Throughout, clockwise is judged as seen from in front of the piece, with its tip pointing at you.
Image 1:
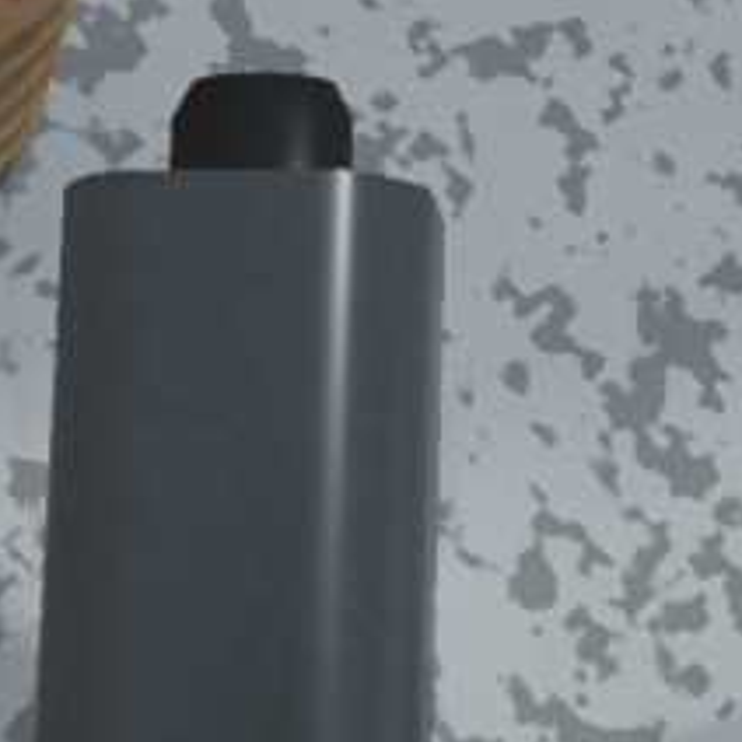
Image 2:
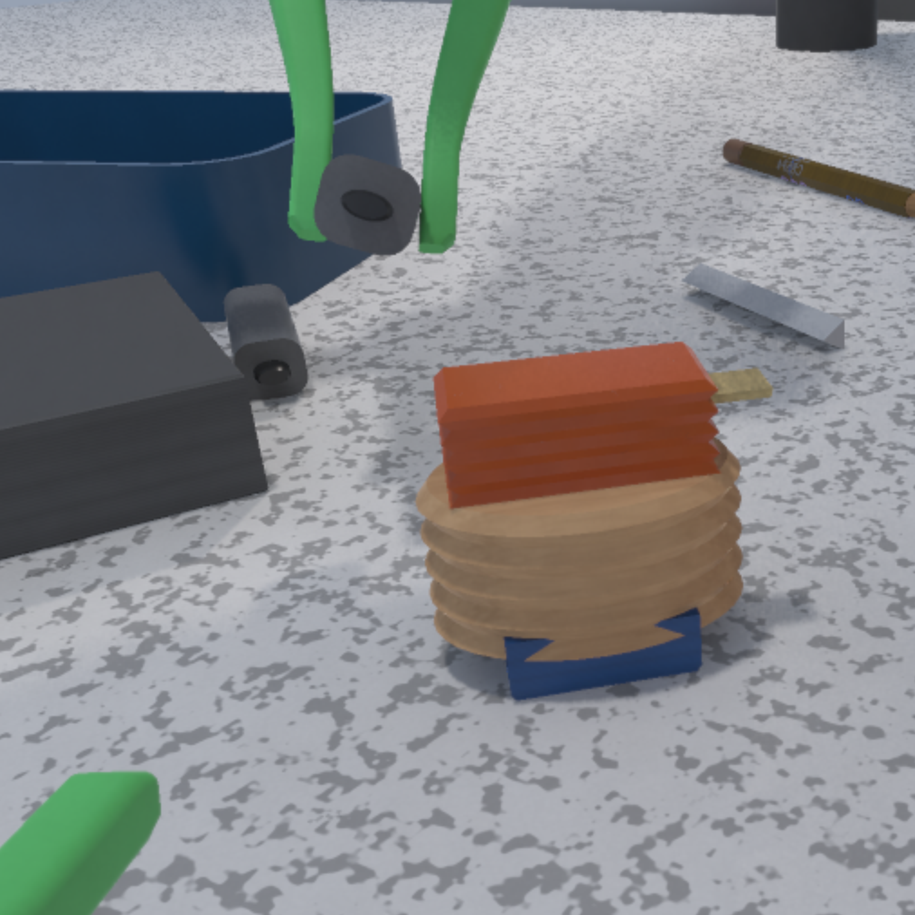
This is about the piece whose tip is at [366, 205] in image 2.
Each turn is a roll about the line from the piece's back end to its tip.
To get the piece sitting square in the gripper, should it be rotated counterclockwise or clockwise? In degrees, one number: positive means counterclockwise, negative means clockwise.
9.6

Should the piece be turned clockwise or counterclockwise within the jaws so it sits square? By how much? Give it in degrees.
counterclockwise, 9.6°
